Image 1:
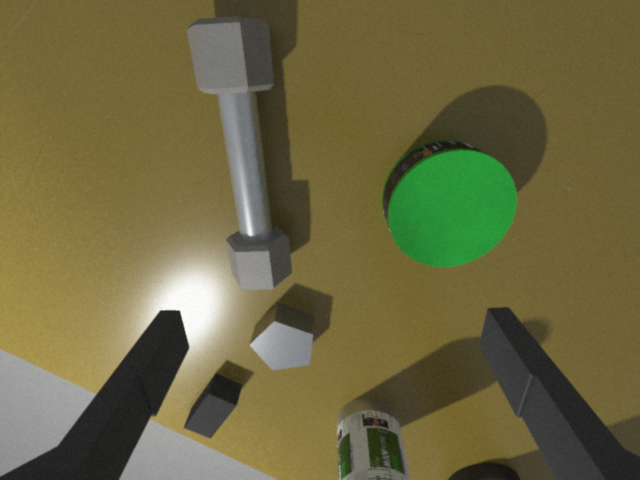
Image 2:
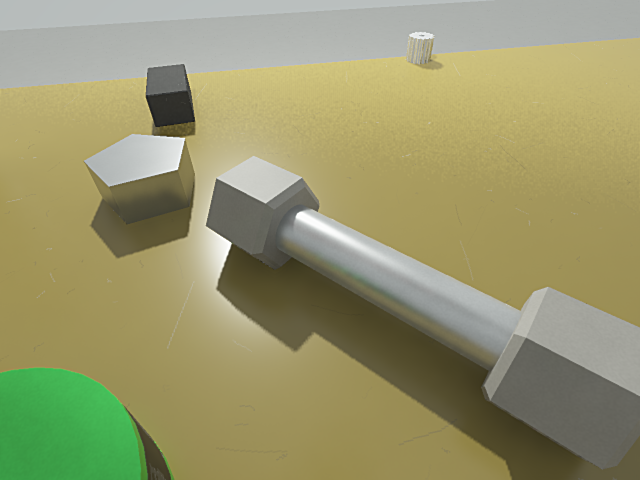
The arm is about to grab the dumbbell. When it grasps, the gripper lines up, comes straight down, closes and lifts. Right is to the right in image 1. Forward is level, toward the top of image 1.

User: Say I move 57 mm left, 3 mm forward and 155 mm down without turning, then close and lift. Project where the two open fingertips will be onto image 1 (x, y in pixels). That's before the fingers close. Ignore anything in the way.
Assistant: [184, 177] and [315, 174]

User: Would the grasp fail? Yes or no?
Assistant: No

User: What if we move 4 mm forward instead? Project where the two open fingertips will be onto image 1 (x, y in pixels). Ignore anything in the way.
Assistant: [183, 319] and [485, 318]

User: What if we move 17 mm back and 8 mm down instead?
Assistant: [202, 350] and [463, 349]
